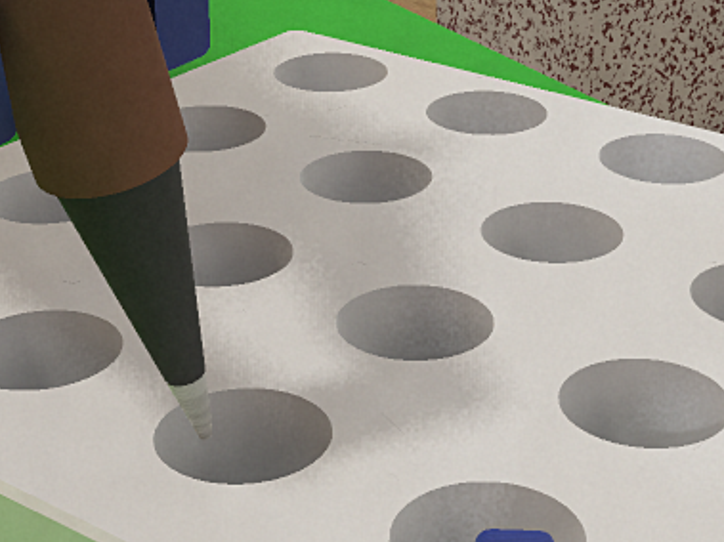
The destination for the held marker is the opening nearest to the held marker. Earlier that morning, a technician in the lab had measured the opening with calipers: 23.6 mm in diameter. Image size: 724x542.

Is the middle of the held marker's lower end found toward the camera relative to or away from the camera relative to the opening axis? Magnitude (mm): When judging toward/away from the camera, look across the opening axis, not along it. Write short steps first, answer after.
Bottom at (206, 435), opening at (243, 433)
Gap along the axis ≈ 1.4 mm
Pushed straight in, it lands at (206, 444)
Its miss has a component of 8.1 px toward the camera
Scale that way ≈ 4.11 px/mm
Offset = 8.1 / 4.11 = 2.0 mm
Final answer: Toward, 2.0 mm
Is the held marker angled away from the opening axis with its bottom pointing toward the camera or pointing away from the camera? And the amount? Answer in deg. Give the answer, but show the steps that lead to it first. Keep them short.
If it were straight, the held marker would be seen about 58° from end-on
It's seen about 54° from end-on
Its back end leans 58 - 54 = 4° toward the camera, so its bottom points away from the camera
Final answer: Away, 4°
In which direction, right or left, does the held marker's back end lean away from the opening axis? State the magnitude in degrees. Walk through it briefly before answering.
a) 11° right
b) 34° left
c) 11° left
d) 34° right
Bottom at (206, 435)
50 mm back along its center line: (85, 79)
If it were straight, that would be at (172, 53)
The difference has a component of 87.7 px left
At about 9.28 px/mm, that's 87.7 / 9.28 = 9.5 mm
Its back end leans asin(9.5 / 50) = 11° that way, so its bottom points right
Final answer: c
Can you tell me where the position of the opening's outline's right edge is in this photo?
(332, 427)
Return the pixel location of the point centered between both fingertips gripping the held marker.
(79, 29)
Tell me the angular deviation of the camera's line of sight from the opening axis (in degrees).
58°
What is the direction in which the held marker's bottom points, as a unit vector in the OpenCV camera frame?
[0.17, 0.73, 0.66]
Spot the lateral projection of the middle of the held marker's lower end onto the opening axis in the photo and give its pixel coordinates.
(242, 424)
